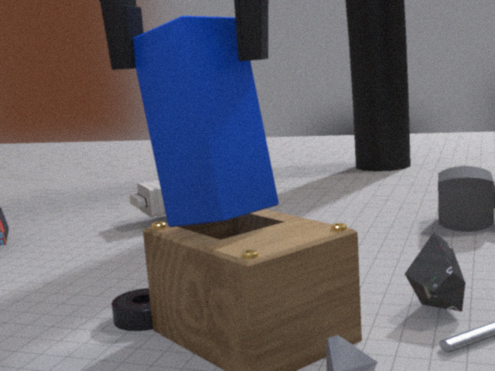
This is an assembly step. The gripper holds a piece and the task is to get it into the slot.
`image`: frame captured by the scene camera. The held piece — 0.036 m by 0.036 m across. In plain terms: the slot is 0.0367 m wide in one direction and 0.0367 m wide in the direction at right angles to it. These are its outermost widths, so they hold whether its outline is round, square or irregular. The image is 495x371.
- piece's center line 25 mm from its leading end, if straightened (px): (219, 161)

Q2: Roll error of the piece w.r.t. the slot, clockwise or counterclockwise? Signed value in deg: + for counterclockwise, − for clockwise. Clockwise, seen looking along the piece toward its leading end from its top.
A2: 10

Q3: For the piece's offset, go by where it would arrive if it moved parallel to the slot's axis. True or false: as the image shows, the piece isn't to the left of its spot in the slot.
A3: False

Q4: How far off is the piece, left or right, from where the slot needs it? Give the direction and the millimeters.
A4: 2 mm left

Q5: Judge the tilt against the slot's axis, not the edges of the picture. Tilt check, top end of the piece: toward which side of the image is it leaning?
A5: Left

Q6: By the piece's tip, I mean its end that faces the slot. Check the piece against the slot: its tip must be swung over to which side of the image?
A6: Left
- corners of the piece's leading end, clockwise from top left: (170, 227), (224, 212), (277, 205), (224, 220)
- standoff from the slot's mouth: 5 mm
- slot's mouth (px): (229, 223)

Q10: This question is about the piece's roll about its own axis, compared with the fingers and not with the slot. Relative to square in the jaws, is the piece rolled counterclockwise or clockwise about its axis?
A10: clockwise
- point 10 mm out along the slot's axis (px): (227, 202)

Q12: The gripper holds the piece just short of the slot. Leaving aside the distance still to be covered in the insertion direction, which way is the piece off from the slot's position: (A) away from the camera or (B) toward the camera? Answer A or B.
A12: B
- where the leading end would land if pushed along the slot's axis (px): (225, 227)
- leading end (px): (224, 216)
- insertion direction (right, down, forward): [0.07, 0.98, 0.20]

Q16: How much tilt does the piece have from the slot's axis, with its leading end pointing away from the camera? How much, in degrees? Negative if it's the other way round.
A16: -9
